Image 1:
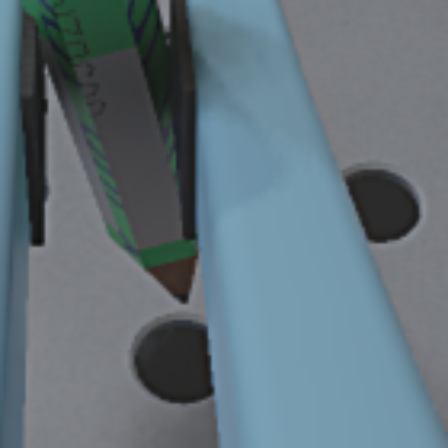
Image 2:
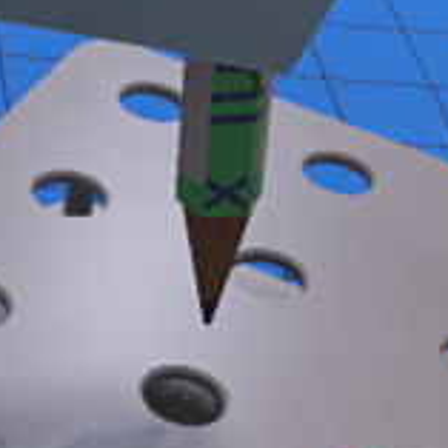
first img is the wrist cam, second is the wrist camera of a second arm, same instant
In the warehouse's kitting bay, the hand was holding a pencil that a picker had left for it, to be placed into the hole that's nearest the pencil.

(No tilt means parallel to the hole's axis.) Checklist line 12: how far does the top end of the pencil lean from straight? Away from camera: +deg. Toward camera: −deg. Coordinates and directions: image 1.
-6°

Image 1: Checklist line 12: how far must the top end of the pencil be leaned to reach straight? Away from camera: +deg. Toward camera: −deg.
6°

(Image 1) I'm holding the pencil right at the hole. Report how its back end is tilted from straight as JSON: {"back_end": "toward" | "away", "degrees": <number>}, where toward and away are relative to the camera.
{"back_end": "toward", "degrees": 6}

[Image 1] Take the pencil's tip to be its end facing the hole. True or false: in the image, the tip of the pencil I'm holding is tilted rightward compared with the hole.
True

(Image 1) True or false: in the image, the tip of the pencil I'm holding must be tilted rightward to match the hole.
False
